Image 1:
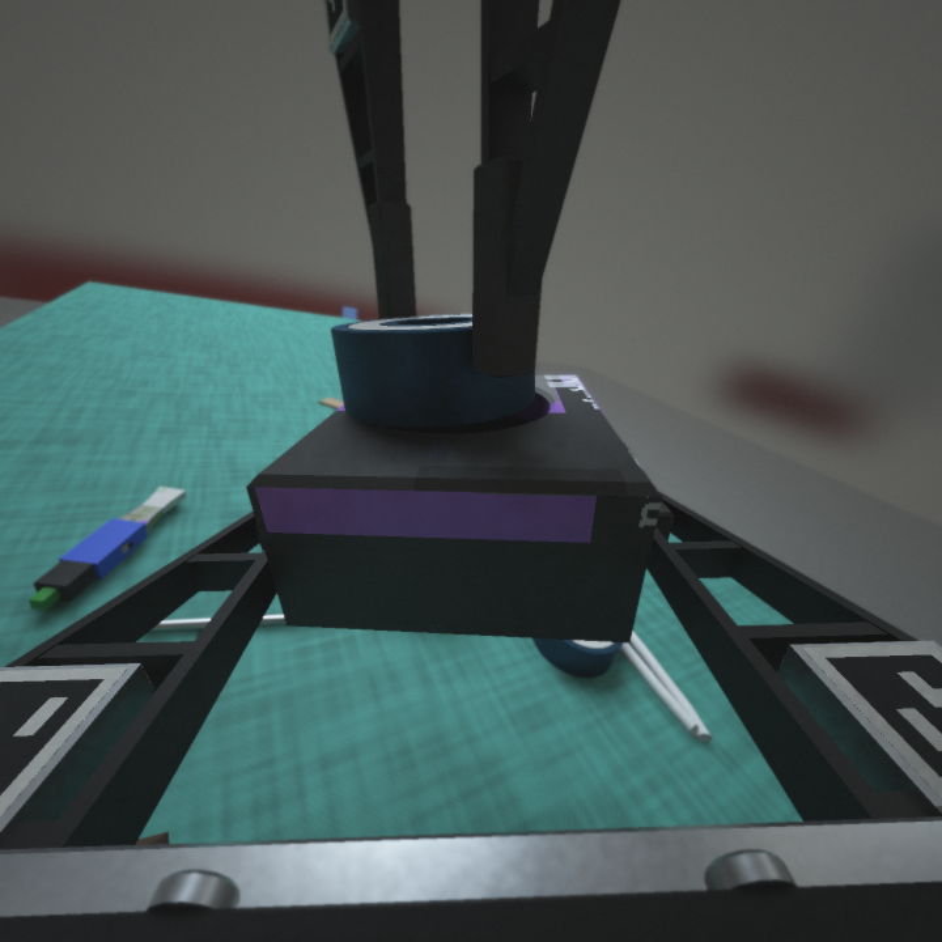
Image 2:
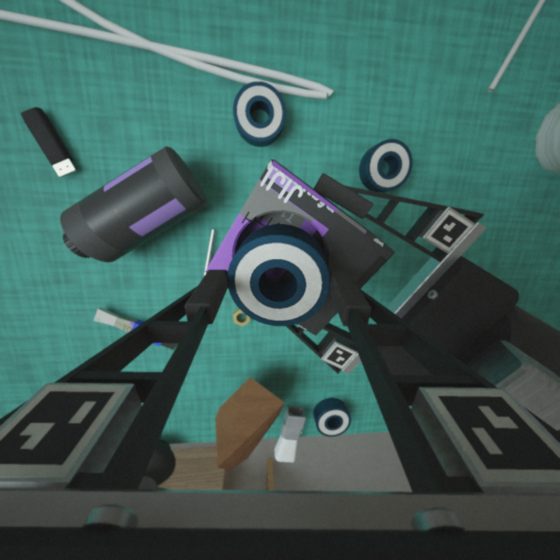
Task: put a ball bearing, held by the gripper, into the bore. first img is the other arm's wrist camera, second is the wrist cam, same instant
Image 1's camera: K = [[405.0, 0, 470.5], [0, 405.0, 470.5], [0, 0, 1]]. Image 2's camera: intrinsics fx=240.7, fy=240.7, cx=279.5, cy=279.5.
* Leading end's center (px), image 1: (440, 397)
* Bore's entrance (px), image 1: (456, 399)
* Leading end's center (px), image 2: (280, 268)
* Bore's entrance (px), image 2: (280, 259)
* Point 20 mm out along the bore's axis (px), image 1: (453, 305)
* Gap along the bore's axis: 1 mm
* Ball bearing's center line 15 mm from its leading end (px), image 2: (278, 283)
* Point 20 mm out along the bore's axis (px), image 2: (278, 278)

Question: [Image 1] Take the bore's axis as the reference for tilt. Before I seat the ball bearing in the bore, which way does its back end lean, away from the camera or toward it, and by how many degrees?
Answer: Away from the camera, by 2 degrees.

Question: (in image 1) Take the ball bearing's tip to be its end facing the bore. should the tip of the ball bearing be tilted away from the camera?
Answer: yes

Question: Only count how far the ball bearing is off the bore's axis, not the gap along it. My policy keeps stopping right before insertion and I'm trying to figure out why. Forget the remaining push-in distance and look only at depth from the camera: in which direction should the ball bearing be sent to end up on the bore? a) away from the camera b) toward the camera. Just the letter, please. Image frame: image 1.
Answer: a

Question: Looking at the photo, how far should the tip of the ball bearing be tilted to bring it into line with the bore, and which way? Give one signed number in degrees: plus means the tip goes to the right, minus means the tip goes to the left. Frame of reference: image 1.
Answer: -2°

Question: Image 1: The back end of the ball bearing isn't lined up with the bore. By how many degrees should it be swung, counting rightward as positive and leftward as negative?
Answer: +2°
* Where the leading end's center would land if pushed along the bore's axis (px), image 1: (441, 402)
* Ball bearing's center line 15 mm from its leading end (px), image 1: (435, 327)
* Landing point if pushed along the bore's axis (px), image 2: (280, 267)
